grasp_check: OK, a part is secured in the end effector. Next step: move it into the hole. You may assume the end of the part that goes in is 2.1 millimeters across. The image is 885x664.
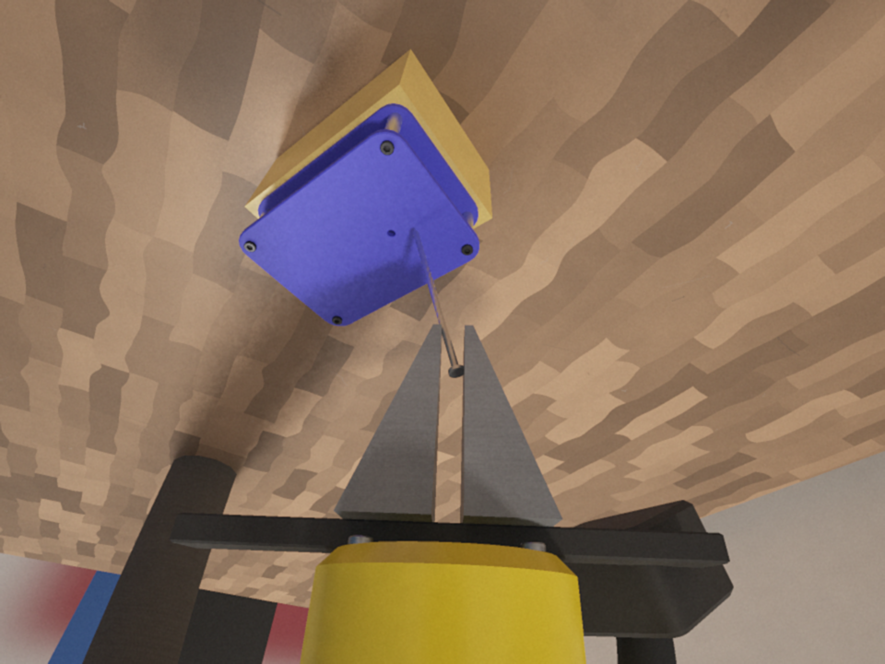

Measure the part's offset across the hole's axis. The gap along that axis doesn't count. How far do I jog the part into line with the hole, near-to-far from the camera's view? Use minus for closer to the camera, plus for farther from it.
+4.9 mm
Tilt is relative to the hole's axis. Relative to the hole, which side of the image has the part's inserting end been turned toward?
Left
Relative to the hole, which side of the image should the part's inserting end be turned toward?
Right
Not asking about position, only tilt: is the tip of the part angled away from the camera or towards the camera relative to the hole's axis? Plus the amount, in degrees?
0°
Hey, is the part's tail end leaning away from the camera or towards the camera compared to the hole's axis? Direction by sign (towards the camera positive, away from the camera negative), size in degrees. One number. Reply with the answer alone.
0
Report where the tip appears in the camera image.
(414, 228)
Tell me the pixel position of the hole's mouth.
(391, 233)
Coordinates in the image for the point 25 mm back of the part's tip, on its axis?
(428, 274)
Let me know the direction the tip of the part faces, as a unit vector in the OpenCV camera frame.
[-0.22, -0.73, 0.64]
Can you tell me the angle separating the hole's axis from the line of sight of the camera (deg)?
34
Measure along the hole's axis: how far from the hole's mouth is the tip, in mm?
1.1 mm
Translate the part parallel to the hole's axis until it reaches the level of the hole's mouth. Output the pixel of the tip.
(414, 226)
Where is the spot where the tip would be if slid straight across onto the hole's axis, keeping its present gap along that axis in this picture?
(390, 235)
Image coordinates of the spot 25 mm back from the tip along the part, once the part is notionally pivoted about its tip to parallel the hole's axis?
(408, 271)
